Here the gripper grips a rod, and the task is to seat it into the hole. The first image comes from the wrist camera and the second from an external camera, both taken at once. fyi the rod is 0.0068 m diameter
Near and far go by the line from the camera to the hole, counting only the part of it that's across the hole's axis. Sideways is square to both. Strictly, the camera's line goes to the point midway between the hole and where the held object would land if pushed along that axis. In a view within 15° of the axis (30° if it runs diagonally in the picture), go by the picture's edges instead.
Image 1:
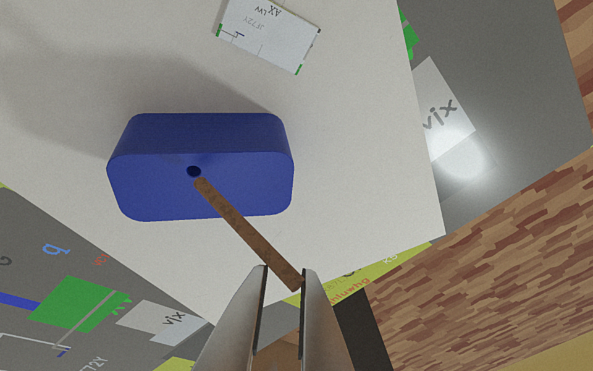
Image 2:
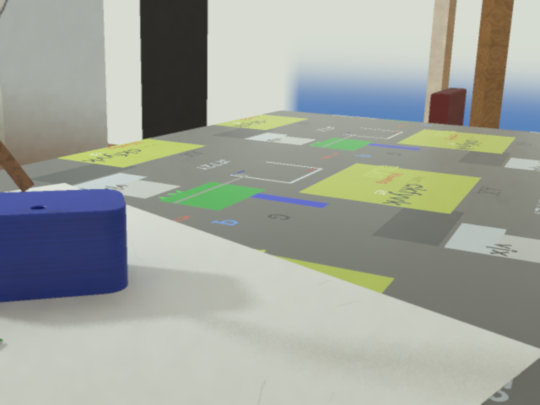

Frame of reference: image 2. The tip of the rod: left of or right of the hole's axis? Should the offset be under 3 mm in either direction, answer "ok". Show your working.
Tip at (28, 188), hole at (38, 207)
Gap along the axis ≈ 10.0 mm
Pushed straight in, it lands at (29, 208)
Its miss has a component of 8.5 px left
Scale that way ≈ 2.2 px/mm
Offset = 8.5 / 2.2 = 3.9 mm
=> Left

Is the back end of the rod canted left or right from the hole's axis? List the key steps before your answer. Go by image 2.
Tip at (28, 188)
10 mm back along its center line: (15, 171)
If it were straight, that would be at (27, 167)
The difference has a component of 12.2 px left
At about 2.26 px/mm, that's 12.2 / 2.26 = 5.4 mm
Its back end leans asin(5.4 / 10) = 33° that way, so its tip points right
=> Left

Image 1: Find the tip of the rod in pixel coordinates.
(199, 182)

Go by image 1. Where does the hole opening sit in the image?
(193, 171)

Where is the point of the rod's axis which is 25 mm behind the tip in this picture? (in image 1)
(227, 211)

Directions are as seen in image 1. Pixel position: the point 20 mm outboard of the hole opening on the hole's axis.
(189, 197)

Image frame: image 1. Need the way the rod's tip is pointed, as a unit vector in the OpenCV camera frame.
[-0.66, -0.53, 0.54]

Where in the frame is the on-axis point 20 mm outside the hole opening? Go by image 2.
(35, 167)

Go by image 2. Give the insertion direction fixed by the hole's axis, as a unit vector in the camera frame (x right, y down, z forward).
[-0.03, 0.97, 0.25]

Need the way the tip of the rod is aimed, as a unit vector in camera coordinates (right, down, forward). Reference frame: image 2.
[0.50, 0.80, 0.34]

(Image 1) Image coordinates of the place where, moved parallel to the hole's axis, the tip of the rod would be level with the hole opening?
(200, 170)

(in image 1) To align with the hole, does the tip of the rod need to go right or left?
Left

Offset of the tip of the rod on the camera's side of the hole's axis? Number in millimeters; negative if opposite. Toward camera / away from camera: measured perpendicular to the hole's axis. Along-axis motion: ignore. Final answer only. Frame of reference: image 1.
1.5
